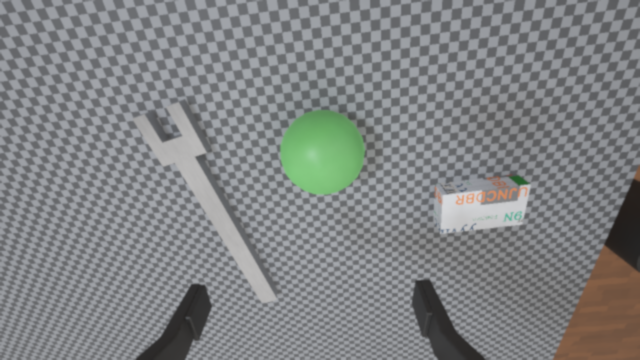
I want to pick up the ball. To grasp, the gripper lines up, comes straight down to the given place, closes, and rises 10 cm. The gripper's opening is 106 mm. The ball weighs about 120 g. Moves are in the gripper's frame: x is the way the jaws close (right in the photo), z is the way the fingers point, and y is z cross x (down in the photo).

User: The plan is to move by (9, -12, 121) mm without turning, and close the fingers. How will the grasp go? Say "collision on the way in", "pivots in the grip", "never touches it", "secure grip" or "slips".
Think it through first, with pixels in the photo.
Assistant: Open fingertips: (264, 171) and (386, 167)
Their height above the table: 43 mm
Way in: clear.
The fingers overlap it by 29 mm from their tips.
Width at the pads: 69 mm
Once gripped, the pads press on it about 15° from head-on.
Weight: about 120 g
Center of mass: (322, 152), 13 mm horizontally from the middle of where it's gripped
The pads can hold that.
Answer: secure grip

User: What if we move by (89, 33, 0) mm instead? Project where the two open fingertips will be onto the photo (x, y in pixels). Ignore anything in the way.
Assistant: (376, 332) and (565, 329)

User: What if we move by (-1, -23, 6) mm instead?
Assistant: (200, 255) and (412, 250)

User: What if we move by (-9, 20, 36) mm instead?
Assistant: (220, 271) and (379, 268)

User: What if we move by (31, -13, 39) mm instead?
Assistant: (275, 228) and (448, 224)

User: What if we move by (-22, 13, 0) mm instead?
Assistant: (174, 312) and (369, 309)

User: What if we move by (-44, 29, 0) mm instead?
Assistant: (144, 331) and (329, 328)

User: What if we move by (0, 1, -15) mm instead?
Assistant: (198, 323) and (421, 319)
